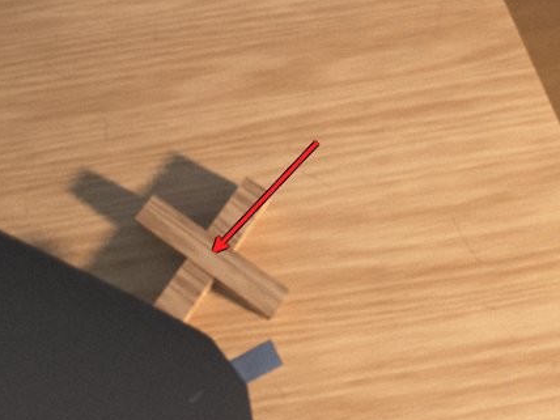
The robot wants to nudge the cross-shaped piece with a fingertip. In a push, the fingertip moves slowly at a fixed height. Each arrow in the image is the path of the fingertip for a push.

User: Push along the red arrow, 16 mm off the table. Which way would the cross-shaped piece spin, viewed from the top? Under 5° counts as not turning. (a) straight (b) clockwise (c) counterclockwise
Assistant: a
